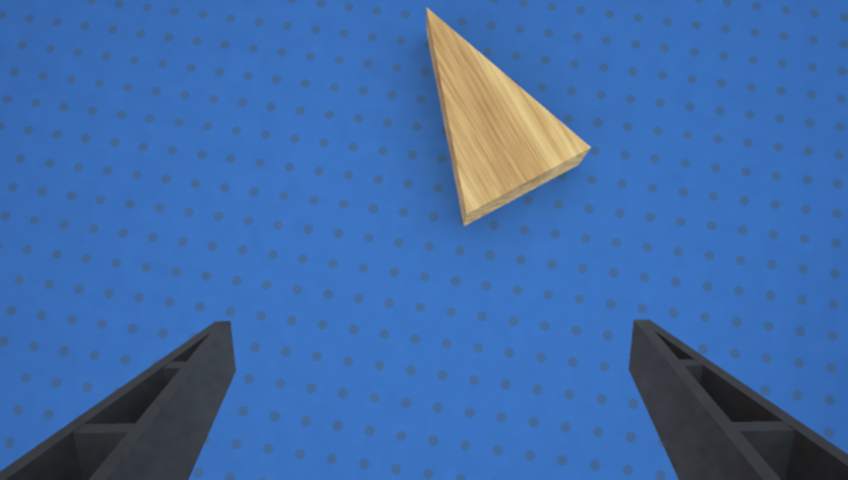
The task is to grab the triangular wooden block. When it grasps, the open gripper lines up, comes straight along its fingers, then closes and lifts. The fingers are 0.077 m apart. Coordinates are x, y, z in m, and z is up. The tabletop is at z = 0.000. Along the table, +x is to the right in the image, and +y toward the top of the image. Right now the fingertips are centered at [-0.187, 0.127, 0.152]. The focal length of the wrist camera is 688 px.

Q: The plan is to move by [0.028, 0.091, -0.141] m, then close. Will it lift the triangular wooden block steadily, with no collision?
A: Yes

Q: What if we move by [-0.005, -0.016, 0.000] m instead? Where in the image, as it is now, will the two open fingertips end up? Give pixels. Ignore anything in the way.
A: [203, 429] and [610, 428]

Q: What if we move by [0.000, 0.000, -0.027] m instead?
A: [265, 350] and [598, 349]

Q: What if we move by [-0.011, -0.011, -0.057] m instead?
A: [249, 395] and [531, 394]

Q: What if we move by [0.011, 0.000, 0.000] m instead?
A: [289, 346] and [687, 344]

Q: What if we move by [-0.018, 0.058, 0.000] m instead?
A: [162, 68] and [529, 65]

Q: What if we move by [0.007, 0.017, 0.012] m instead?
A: [255, 247] and [681, 245]

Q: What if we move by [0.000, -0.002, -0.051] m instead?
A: [287, 360] and [576, 359]

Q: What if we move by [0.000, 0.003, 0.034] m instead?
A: [165, 317] and [695, 314]
